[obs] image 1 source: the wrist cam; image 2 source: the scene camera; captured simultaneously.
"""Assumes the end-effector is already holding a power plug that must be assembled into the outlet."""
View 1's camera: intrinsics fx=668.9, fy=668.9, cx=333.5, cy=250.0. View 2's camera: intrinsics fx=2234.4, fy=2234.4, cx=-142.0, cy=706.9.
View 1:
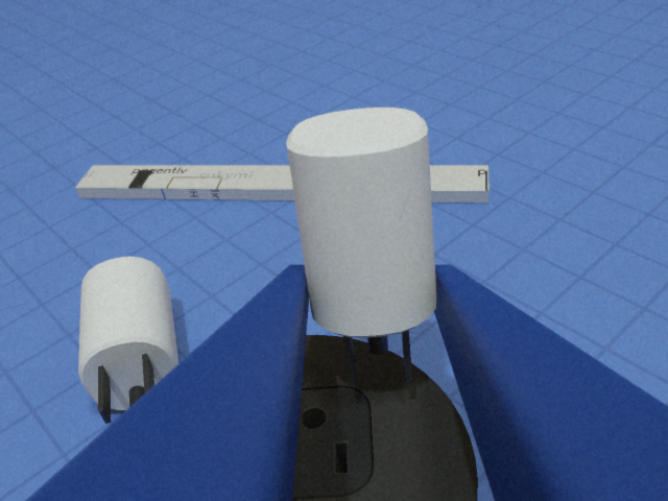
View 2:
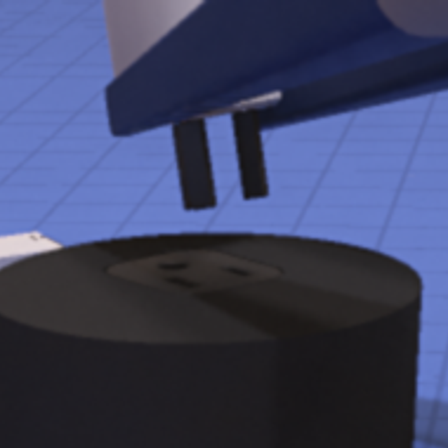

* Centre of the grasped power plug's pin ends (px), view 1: (379, 364)
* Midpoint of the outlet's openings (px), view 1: (312, 438)
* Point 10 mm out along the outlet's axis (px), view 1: (306, 411)
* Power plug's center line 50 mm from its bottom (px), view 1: (359, 160)
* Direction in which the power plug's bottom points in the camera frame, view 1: [0.11, 0.90, 0.43]
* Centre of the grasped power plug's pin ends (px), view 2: (214, 206)
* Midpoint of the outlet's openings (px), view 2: (192, 271)
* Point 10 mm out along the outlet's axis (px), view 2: (193, 217)
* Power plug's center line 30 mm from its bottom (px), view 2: (191, 48)
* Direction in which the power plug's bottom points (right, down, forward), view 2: [0.18, 0.96, 0.21]
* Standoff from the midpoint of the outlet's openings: 7.2 mm
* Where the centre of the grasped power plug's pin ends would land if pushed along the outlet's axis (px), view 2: (213, 243)
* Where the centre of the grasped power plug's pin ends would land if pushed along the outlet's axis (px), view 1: (381, 383)

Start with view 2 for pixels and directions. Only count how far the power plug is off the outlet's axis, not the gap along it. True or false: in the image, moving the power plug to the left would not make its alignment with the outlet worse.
True

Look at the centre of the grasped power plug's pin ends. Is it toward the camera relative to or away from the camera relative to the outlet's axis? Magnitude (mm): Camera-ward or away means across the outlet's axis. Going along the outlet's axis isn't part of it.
Away, 21.4 mm

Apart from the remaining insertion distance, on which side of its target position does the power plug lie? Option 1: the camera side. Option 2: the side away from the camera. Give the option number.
2

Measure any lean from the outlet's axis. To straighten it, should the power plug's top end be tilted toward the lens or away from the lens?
Toward the lens, 11 degrees.

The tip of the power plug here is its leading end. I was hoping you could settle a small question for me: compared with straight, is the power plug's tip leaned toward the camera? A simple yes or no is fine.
Yes

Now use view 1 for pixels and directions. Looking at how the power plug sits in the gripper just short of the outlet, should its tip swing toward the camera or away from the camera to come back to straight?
Its tip should swing 14° away from the camera.

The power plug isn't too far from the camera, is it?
Yes, it is.

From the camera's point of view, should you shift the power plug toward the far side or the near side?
The near side
